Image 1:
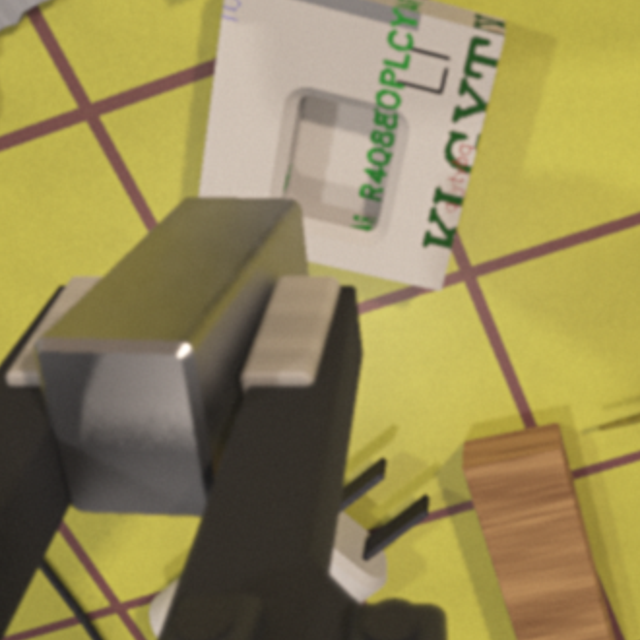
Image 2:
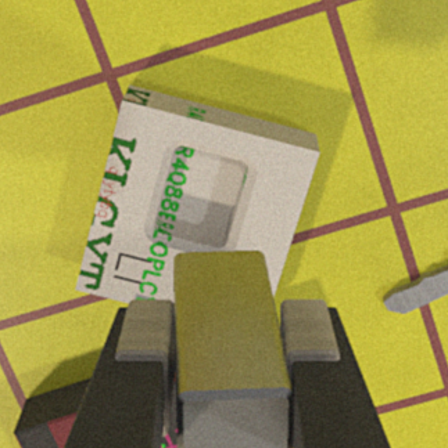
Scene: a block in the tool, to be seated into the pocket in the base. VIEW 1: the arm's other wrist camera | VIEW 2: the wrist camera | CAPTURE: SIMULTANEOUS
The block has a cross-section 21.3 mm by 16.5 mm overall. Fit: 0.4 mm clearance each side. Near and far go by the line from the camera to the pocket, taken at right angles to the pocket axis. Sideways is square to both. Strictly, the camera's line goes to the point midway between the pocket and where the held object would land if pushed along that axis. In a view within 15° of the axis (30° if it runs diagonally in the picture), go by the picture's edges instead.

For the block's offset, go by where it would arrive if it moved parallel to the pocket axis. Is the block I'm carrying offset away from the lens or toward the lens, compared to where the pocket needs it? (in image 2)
It's offset away from the lens.

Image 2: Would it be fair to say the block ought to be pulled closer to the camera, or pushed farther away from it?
pulled

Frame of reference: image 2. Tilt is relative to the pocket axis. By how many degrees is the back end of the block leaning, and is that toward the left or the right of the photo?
5°, toward the right.

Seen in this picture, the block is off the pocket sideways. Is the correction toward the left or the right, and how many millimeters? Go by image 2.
Toward the left, 5.9 mm

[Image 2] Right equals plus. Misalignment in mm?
5.9 mm

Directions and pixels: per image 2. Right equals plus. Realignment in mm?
-5.9 mm

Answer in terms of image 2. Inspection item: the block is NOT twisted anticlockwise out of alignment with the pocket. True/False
False

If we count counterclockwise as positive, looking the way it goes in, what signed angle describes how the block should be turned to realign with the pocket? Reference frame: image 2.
-15°

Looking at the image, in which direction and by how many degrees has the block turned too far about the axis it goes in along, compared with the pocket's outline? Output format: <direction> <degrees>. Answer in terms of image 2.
counterclockwise 15
